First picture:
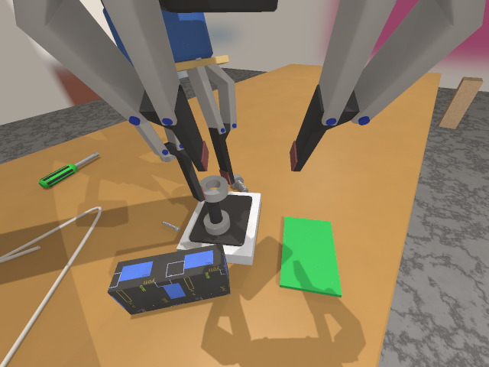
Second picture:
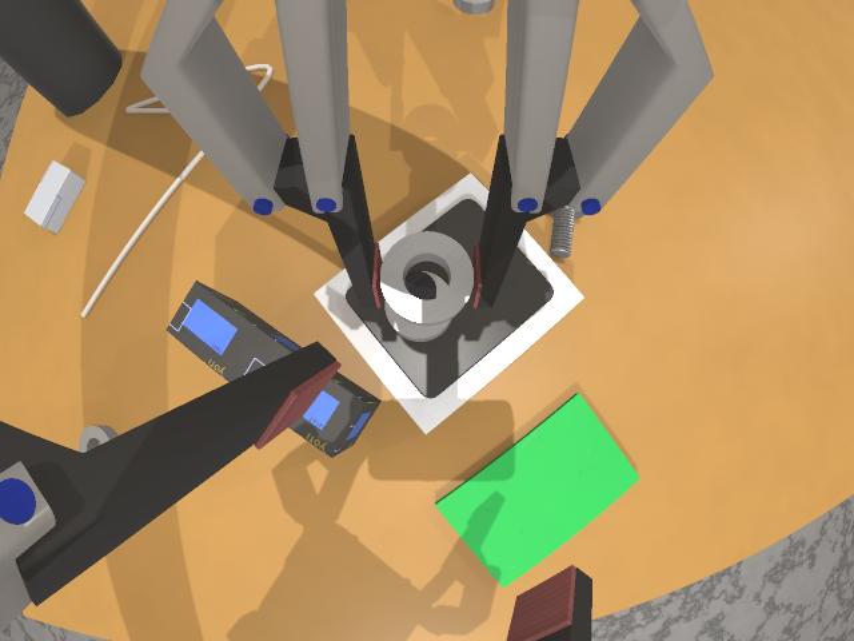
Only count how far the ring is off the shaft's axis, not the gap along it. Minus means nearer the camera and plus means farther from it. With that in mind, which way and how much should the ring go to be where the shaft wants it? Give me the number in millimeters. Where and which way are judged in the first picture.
-1.0 mm
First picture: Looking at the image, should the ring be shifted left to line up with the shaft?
Yes
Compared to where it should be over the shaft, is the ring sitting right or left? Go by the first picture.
right
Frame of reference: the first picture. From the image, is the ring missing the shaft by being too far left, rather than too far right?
No
